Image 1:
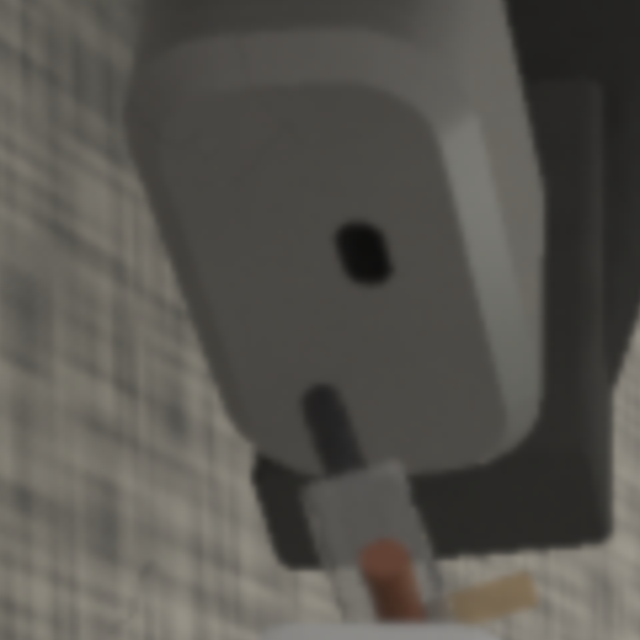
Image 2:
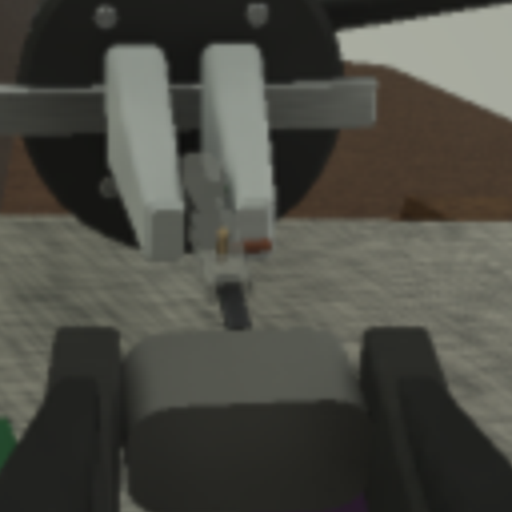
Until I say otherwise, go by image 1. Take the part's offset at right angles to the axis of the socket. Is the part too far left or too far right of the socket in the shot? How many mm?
Left, 1.3 mm
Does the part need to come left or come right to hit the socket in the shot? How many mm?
Right, 1.3 mm
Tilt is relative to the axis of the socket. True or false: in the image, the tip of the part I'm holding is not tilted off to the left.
False
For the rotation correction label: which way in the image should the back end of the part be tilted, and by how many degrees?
Left, 18°
